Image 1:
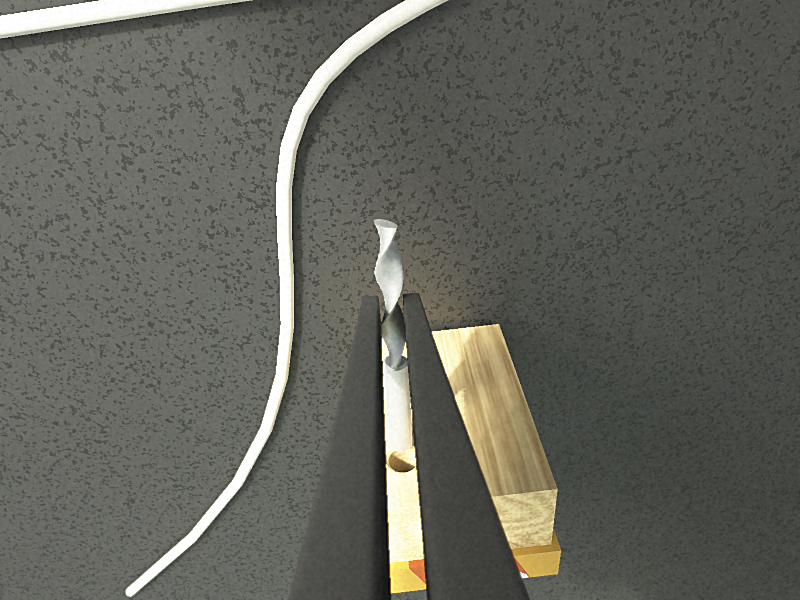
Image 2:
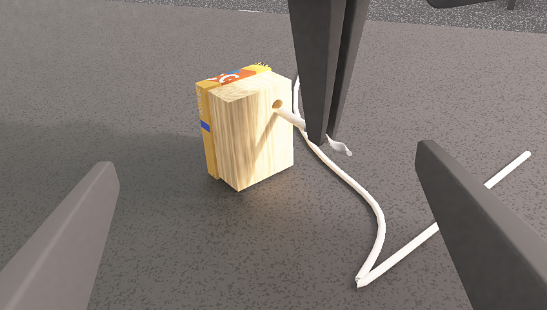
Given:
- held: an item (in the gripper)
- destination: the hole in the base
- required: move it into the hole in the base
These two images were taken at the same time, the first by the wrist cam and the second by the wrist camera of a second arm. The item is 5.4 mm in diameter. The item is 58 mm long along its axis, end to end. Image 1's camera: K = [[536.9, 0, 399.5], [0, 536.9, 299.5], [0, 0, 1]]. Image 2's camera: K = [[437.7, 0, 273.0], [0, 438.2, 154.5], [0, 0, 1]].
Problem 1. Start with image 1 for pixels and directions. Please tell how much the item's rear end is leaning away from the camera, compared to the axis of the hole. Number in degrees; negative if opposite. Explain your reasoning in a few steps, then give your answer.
If it were straight, the item would be seen about 40° from end-on
It's seen about 41° from end-on
Its rear end leans 41 - 40 = 1° away from the camera, so its leading end points towards the camera
Answer: 1
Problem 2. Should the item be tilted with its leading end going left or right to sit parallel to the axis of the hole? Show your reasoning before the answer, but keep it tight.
Leading end at [401, 444]
50 mm back along its center line: [388, 261]
If it were straight, that would be at [375, 265]
The difference has a component of 13.5 px right
At about 5.41 px/mm, that's 13.5 / 5.41 = 2.5 mm
Its rear end leans asin(2.5 / 50) = 3° that way, so its leading end points left
Answer: right
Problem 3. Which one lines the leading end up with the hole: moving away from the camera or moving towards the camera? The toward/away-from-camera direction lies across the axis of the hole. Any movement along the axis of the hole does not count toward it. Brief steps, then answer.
Image 1: leading end at [401, 444], hole at [403, 458]
Image 2: leading end at [280, 111], hole at [277, 106]
Let g be the gap along the axis, d the offset away from image 1's camera, and s the offset to the right in image 1
s ≈ 0.0 mm
In image 1 it looks 3.2 mm out along the axis: 0.63 g + 0.78 d = 3.2
In image 2 it looks 1.8 mm across the axis (down is positive): 0.75 d + 0.66 s = 1.8
Solving: g = 2.1 mm, d = 2.4 mm
Answer: towards
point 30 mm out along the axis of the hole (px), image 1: [389, 363]
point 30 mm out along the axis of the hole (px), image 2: [312, 124]
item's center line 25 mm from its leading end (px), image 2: [307, 127]
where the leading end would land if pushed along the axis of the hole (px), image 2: [277, 109]
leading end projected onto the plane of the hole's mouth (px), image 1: [402, 450]
